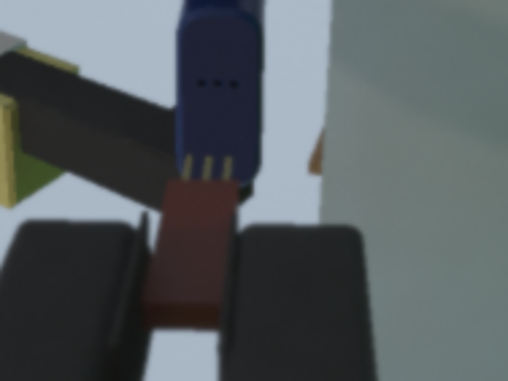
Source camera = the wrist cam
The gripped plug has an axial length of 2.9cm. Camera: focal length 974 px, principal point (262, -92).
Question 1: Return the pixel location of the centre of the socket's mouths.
(218, 84)
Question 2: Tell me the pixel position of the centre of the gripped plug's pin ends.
(209, 158)
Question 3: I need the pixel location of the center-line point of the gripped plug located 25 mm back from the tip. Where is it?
(188, 291)
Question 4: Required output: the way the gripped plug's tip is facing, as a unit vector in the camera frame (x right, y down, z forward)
[0.03, -0.31, 0.95]
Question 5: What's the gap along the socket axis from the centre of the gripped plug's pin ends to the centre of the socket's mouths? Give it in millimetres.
27.4 mm
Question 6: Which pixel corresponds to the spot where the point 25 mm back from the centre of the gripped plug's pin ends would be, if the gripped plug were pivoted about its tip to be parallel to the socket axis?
(193, 290)
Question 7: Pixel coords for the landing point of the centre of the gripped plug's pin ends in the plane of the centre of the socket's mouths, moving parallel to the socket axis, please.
(220, 62)
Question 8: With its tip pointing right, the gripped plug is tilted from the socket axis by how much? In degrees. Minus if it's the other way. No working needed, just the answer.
1
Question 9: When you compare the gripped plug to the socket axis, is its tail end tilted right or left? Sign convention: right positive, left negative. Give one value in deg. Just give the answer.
-1
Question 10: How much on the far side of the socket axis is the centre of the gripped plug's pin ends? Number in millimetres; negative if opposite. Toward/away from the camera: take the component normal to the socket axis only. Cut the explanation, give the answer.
-3.8
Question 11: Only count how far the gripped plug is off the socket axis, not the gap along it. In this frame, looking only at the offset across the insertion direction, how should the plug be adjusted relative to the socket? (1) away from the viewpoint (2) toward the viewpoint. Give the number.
1
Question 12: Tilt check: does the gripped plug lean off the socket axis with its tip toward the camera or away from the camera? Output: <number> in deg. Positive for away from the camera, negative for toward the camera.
-1
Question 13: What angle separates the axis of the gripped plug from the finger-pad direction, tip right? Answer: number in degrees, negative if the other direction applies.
0
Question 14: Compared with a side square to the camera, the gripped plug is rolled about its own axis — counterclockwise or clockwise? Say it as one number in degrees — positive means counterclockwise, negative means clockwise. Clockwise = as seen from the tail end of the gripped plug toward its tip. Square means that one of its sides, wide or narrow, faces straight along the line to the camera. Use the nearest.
9
